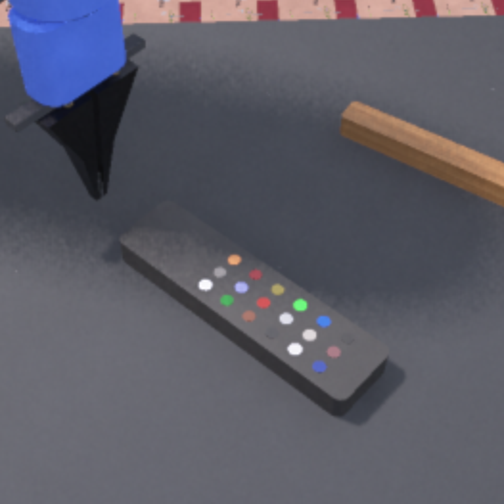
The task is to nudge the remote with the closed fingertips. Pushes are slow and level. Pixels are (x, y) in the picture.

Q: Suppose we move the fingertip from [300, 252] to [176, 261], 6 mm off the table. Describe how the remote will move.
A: It slides, and turns counterclockwise by about 20° (seen from above).
